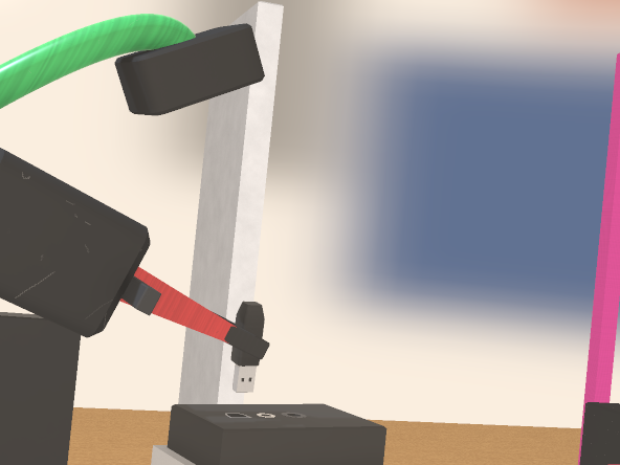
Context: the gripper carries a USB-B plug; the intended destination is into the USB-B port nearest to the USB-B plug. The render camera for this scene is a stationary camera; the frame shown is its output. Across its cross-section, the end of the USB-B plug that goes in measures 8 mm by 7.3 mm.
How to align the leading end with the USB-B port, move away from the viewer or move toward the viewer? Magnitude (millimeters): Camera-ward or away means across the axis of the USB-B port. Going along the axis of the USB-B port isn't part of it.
Can't tell exactly from this view: somewhere between 6.0 mm toward and 4.0 mm away. I'd look again from closer, or from another side.

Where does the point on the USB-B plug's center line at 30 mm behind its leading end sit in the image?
(249, 322)

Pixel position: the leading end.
(241, 390)

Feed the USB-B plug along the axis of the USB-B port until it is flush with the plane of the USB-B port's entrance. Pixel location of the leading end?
(238, 415)

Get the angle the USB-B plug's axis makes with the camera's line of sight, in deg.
73.7°

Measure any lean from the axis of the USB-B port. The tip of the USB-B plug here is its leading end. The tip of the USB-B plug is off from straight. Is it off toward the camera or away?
away

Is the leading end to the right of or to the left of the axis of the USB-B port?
right

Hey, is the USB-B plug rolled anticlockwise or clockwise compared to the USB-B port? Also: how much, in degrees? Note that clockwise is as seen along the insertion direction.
clockwise, 3.2°

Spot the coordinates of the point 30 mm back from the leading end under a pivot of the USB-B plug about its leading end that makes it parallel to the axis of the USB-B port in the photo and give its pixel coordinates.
(248, 320)

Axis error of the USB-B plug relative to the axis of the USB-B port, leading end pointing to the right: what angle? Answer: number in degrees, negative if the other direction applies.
-1.2

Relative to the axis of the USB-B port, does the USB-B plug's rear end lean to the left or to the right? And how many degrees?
right, 1.2°
